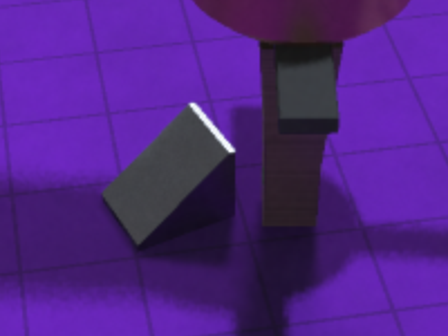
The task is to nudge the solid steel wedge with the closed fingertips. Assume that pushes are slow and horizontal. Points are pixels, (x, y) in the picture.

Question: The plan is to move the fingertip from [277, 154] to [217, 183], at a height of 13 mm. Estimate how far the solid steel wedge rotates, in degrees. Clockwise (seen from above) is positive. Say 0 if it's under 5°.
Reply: 28
